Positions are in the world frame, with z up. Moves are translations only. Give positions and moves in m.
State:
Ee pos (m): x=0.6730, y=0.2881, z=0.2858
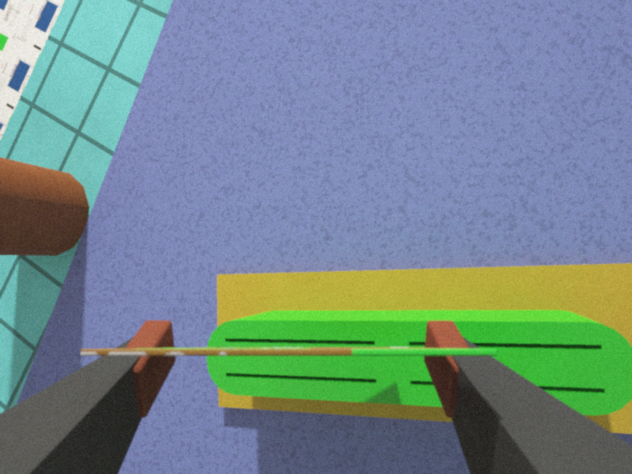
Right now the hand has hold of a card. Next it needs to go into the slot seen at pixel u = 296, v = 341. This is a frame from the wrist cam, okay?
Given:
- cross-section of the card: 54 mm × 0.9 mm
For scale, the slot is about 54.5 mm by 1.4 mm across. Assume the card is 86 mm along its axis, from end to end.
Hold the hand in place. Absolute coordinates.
x=0.6730, y=0.2881, z=0.2858
